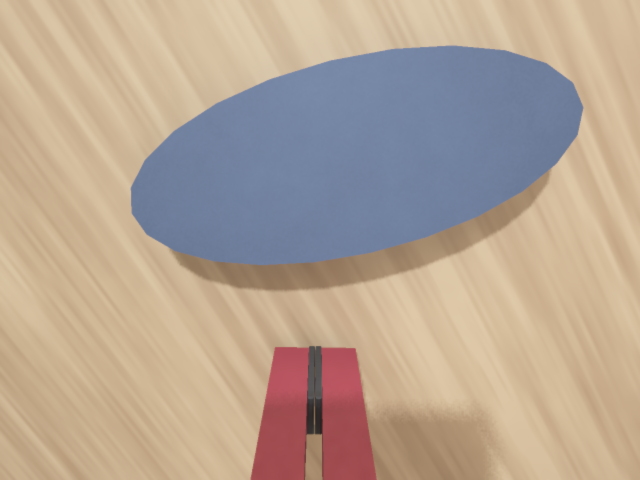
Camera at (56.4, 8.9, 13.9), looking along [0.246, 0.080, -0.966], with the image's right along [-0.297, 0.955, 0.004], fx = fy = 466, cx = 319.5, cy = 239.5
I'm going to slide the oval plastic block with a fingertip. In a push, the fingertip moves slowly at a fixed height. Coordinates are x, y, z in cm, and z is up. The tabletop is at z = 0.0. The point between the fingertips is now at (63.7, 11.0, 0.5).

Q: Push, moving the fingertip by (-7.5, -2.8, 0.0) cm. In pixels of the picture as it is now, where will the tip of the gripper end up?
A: (296, 100)

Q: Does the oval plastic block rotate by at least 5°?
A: Yes

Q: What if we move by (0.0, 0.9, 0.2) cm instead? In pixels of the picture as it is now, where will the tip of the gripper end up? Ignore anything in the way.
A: (343, 372)

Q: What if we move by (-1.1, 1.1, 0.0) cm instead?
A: (358, 341)
